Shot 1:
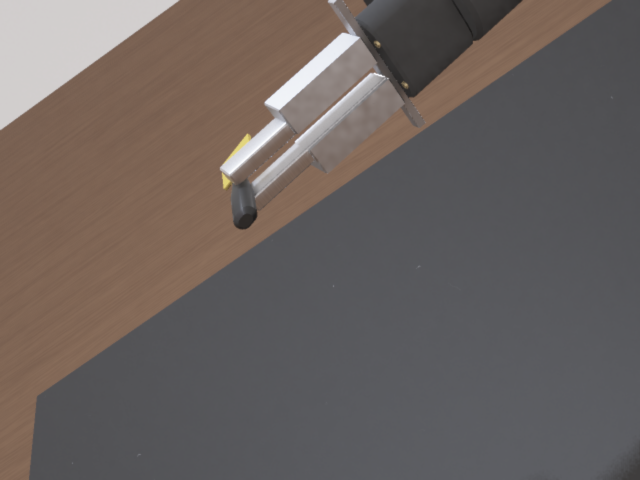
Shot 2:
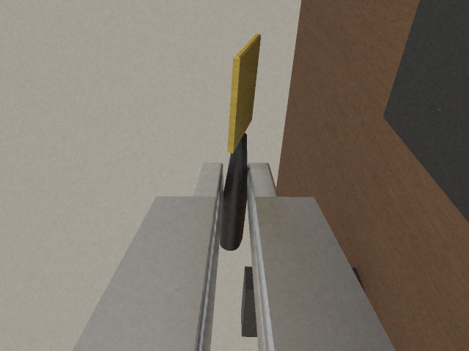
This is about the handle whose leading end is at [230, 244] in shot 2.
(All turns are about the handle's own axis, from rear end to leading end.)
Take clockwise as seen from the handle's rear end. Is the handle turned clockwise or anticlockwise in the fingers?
Clockwise
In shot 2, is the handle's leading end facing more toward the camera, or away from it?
Away
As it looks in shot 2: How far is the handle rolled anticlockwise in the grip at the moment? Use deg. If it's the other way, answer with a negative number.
-17
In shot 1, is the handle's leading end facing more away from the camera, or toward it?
Toward
